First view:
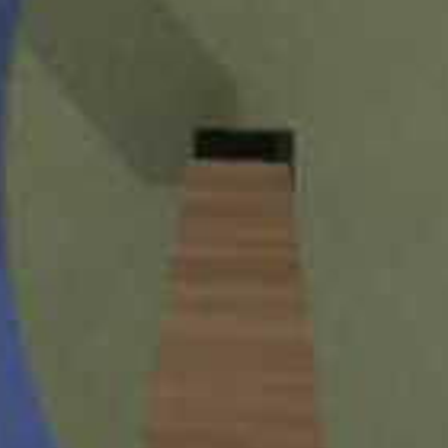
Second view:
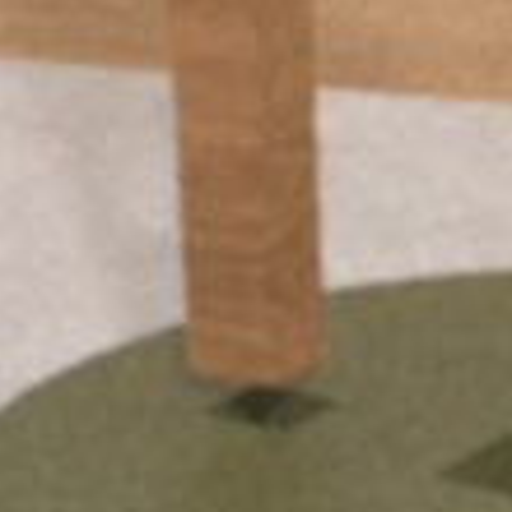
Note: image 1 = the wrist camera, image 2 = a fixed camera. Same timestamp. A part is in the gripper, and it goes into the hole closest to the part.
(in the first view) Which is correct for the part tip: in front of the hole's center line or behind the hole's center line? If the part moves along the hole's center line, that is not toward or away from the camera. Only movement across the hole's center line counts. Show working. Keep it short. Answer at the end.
The first view: leading end at (237, 212), hole at (244, 179)
The second view: leading end at (257, 364), hole at (271, 407)
Let g be the gap along the axis, d the offset away from the first view's camera, and s the offset to the right in the first view
s ≈ -1.7 mm
In the first view it looks 4.8 mm out along the axis: 0.37 g + 0.93 d + 0.01 s = 4.8
In the second view it looks 7.1 mm out along the axis: 0.93 g - 0.32 d - 0.16 s = 7.1
Solving: g = 8.0 mm, d = 2.0 mm
Answer: behind
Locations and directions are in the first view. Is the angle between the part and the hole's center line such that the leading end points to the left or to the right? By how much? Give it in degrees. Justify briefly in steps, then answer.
Leading end at (237, 212)
50 mm back along its center line: (233, 405)
If it were straight, that would be at (257, 408)
The difference has a component of 23.4 px to the left
At about 9.19 px/mm, that's 23.4 / 9.19 = 2.5 mm
Its rear end leans asin(2.5 / 50) = 3° that way, so its leading end points to the right
Answer: right, 3°
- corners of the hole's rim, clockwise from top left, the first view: (193, 128), (294, 129), (294, 230), (193, 229)
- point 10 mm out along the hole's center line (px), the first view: (247, 203)
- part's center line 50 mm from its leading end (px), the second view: (243, 74)
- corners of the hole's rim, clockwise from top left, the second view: (199, 412), (258, 382), (343, 402), (286, 432)
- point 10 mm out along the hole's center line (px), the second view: (271, 351)
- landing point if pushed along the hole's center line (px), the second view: (257, 409)
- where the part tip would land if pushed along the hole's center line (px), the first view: (235, 192)
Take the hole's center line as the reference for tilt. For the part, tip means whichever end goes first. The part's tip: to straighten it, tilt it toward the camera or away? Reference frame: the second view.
Away, by 2°.
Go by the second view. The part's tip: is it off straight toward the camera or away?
Toward, by 2°.
